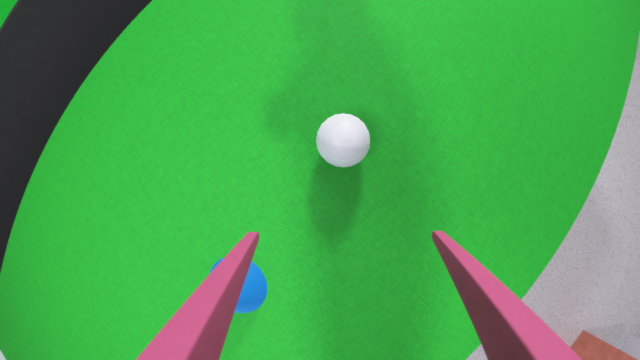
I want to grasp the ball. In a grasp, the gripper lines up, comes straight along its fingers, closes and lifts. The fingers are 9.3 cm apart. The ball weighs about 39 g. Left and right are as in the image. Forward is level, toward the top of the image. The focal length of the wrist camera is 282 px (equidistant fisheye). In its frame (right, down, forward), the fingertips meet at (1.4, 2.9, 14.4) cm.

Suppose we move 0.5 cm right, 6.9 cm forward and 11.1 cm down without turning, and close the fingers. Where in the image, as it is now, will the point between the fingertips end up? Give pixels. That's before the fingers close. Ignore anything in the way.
(344, 140)

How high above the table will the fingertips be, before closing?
2.8 cm

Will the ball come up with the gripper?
Yes.

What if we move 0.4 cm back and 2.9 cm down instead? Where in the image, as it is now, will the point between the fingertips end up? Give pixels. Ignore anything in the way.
(344, 235)

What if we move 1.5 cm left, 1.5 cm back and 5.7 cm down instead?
(320, 243)

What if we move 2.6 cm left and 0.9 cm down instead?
(299, 233)

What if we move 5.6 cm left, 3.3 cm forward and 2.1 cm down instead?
(251, 174)
